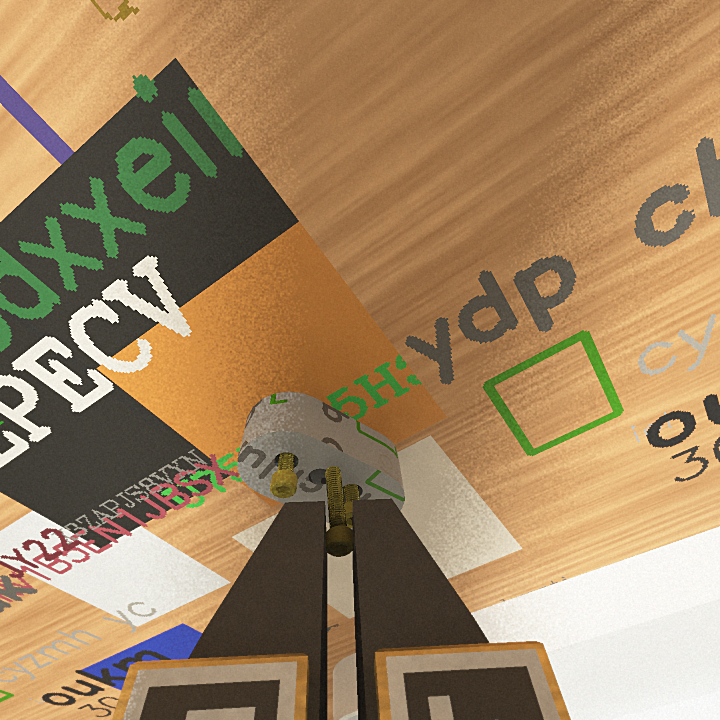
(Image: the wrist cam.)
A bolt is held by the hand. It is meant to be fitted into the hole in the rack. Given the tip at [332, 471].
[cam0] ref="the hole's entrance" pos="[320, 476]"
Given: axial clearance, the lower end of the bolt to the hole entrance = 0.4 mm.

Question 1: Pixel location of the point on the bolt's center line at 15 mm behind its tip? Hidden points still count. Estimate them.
[339, 539]
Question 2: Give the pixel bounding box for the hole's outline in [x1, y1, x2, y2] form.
[308, 468, 331, 484]
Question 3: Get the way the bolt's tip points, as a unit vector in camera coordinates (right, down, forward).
[-0.12, -0.55, 0.83]
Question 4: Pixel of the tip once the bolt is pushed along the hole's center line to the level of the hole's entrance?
[332, 469]
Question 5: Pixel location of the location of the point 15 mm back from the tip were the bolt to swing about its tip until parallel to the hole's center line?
[333, 540]
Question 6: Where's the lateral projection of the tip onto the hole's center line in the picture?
[320, 478]
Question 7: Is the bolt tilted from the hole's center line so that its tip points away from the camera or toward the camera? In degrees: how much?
away, 0.3°
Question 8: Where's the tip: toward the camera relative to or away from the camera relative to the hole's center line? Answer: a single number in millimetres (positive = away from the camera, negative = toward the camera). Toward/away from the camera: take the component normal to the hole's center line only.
-2.1
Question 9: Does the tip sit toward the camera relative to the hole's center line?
yes
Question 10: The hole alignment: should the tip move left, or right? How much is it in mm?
left, 2.5 mm
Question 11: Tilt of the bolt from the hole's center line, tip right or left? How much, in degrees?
left, 3.9°
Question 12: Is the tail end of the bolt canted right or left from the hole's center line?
right
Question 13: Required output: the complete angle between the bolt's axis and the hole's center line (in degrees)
3.9°
